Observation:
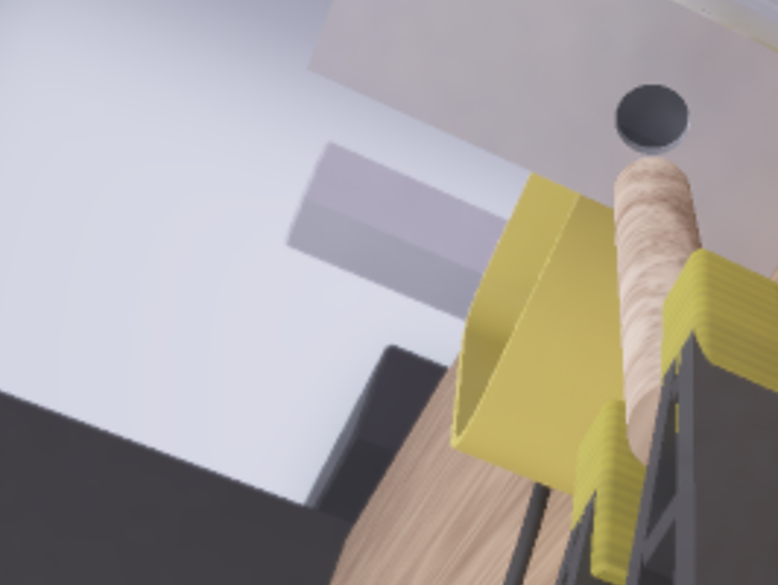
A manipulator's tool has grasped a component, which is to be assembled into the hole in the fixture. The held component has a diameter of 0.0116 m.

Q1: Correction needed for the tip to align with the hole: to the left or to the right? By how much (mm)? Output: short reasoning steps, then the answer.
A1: Tip at [652, 194], hole at [652, 120]
Gap along the axis ≈ 30.3 mm
Pushed straight in, it lands at [653, 118]
Its miss has a component of 1.2 px to the right
Scale that way ≈ 5.97 px/mm
Offset = 1.2 / 5.97 = 0.2 mm
Answer: left, 0.2 mm
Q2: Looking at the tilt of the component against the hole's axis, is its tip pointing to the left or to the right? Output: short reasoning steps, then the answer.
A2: Tip at [652, 194]
30 mm back along its center line: [661, 270]
If it were straight, that would be at [650, 289]
The difference has a component of 11.1 px to the right
At about 7.55 px/mm, that's 11.1 / 7.55 = 1.5 mm
Its back end leans asin(1.5 / 30) = 3° that way, so its tip points to the left
Answer: left
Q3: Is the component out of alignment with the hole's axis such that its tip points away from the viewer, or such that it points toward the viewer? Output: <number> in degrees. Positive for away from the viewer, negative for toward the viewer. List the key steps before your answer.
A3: If it were straight, the component would be seen about 25° from end-on
It's seen about 19° from end-on
Its back end leans 25 - 19 = 6° toward the viewer, so its tip points away from the viewer
Answer: 6
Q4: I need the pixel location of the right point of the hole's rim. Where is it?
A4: [689, 120]
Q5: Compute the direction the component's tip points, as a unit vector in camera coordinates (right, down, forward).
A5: [-0.06, -0.46, 0.89]
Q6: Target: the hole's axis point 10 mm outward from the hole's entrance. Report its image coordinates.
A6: [651, 143]
